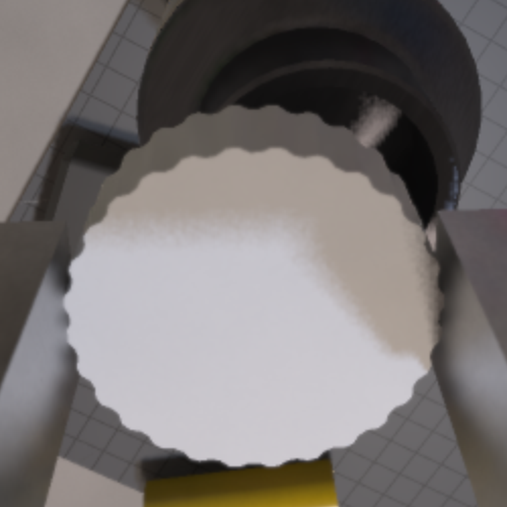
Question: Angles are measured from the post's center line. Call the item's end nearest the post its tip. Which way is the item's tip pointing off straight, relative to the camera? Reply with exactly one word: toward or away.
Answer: toward

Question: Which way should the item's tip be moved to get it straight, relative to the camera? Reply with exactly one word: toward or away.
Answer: away

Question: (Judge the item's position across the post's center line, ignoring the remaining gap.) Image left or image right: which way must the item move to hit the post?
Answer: Image right

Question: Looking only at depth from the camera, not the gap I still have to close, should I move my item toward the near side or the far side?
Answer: Toward the near side.

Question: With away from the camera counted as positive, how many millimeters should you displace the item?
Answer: -4.8 mm

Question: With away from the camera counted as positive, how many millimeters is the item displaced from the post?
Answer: 4.8 mm
